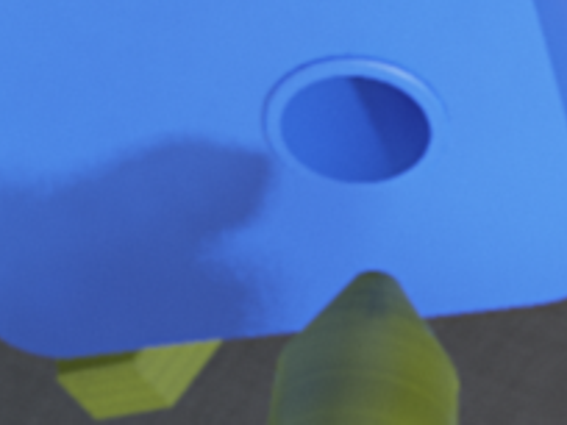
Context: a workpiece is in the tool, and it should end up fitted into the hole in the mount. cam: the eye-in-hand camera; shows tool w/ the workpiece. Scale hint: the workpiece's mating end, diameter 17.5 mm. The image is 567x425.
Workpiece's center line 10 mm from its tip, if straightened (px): [370, 374]
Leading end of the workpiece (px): [376, 287]
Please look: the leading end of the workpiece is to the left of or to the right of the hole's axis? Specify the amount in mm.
4 mm right
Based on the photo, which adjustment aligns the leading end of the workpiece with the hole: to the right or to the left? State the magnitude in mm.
4 mm left
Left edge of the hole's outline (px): [279, 123]
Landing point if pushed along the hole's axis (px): [387, 118]
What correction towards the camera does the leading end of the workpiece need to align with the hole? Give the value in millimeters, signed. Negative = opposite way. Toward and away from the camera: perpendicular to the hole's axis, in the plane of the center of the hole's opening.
-3
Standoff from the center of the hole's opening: 23 mm
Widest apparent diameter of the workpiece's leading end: 54 px
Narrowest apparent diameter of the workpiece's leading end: 35 px
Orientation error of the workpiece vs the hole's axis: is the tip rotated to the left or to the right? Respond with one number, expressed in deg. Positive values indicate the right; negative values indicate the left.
1
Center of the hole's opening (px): [355, 130]
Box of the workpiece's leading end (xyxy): [349, 269, 402, 304]
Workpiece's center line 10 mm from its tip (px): [367, 374]
